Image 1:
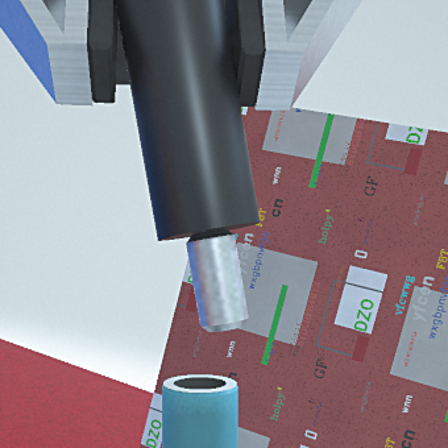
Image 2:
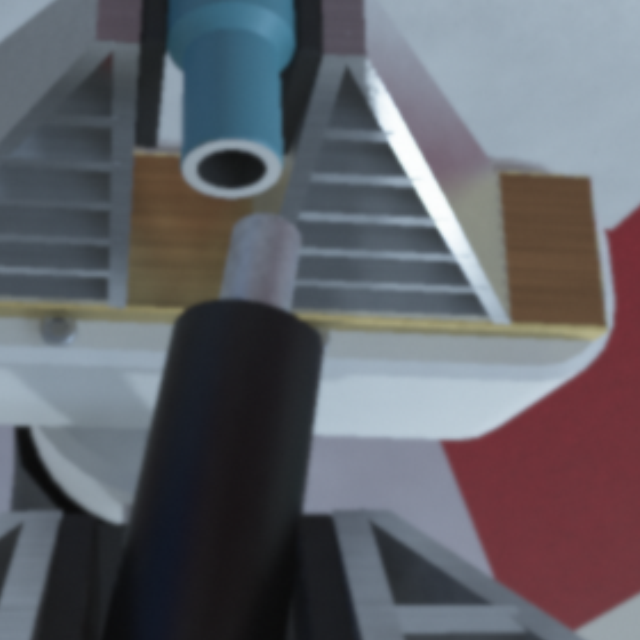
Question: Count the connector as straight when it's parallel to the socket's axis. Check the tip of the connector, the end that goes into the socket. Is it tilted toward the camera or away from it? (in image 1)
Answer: Toward the camera

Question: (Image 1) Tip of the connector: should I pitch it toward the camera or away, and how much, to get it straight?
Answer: Away, 4°

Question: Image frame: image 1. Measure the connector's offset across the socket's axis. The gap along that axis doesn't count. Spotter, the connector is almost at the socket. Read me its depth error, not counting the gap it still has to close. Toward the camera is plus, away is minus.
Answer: -0.7 mm

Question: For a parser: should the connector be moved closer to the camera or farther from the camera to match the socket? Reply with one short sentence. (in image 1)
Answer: It should be moved closer to the camera.

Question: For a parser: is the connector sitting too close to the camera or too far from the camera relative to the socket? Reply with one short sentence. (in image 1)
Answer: It is too far from the camera.

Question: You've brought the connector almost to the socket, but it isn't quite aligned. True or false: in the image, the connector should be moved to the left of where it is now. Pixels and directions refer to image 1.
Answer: True

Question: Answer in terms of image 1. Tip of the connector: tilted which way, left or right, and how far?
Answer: 10° to the right

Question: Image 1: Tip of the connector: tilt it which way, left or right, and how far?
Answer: 10° to the left

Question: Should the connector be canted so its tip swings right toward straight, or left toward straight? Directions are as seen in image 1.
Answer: Left
